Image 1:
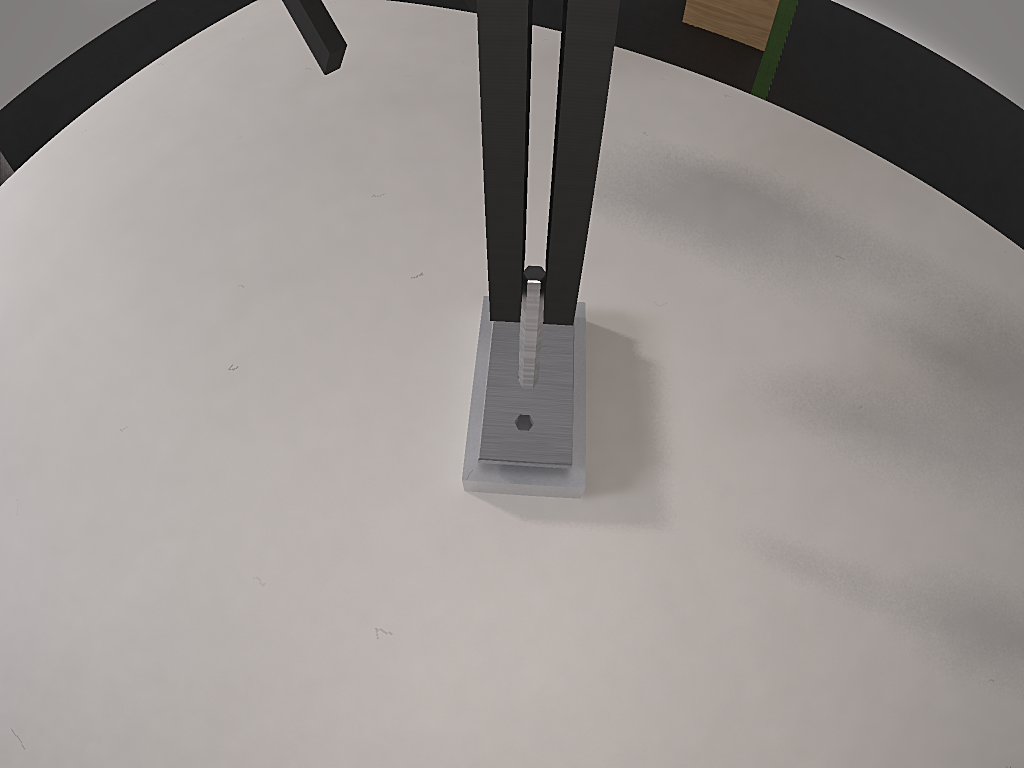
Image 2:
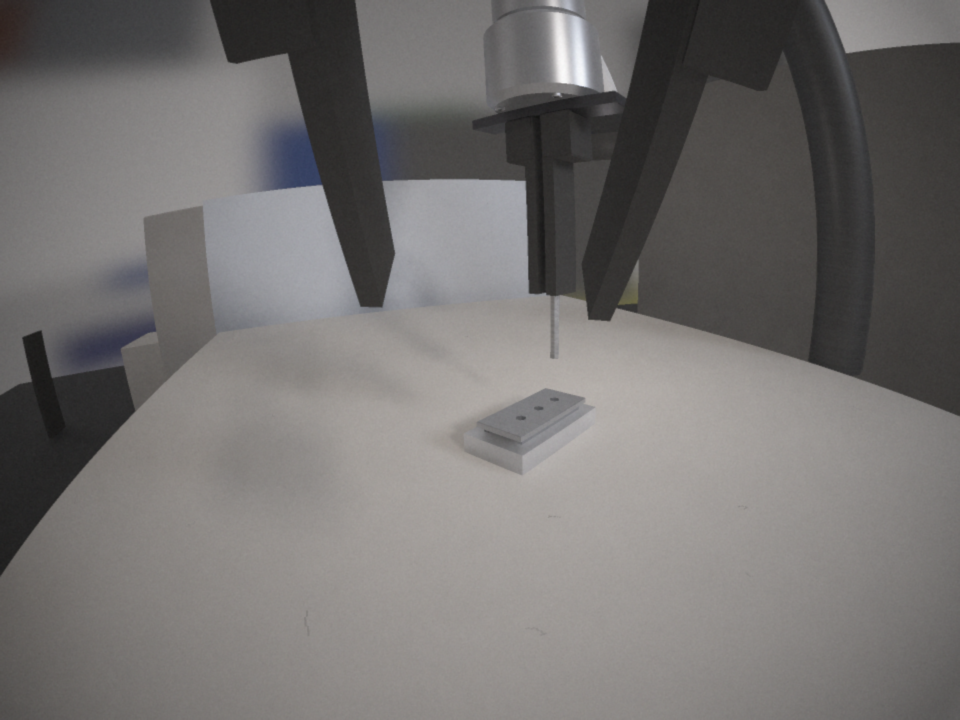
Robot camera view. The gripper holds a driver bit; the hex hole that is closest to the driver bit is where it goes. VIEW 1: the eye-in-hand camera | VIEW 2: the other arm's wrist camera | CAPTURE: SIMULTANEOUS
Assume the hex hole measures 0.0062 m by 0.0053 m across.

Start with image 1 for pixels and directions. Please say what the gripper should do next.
It's lined up and straight, so push it straight in.
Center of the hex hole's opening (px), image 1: (524, 422)
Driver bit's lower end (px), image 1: (528, 381)
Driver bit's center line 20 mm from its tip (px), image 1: (530, 339)
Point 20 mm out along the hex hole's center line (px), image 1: (526, 391)
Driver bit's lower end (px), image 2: (554, 358)
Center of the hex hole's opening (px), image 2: (554, 399)
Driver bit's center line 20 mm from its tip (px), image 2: (554, 322)
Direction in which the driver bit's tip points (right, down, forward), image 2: [0.04, 0.96, 0.29]
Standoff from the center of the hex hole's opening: 25 mm
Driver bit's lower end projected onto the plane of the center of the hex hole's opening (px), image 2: (553, 399)
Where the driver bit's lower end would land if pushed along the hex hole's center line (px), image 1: (525, 421)
